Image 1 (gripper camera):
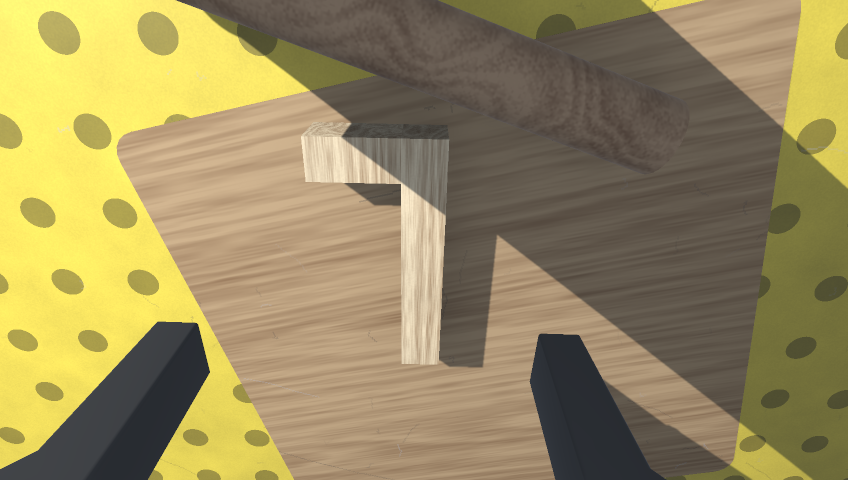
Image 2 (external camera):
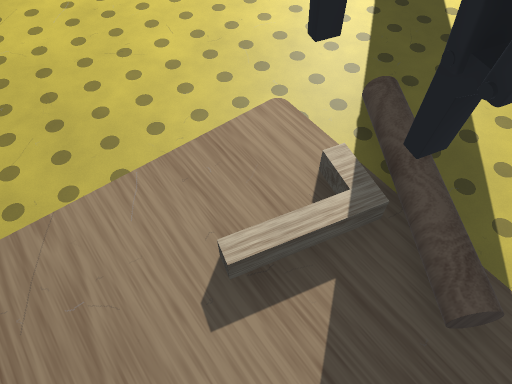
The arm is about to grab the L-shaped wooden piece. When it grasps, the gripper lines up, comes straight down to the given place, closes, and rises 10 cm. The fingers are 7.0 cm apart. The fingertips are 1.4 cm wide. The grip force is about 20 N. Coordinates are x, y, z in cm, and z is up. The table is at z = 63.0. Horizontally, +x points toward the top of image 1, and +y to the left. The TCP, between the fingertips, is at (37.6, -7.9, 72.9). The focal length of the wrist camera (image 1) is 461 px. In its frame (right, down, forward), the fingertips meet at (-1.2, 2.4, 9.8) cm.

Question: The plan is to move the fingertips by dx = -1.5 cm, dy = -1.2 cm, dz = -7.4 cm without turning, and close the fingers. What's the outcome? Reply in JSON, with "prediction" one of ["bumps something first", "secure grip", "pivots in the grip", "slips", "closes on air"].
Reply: {"prediction": "closes on air"}

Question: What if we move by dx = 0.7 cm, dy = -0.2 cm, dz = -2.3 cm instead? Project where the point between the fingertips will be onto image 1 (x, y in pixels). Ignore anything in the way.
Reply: (384, 268)
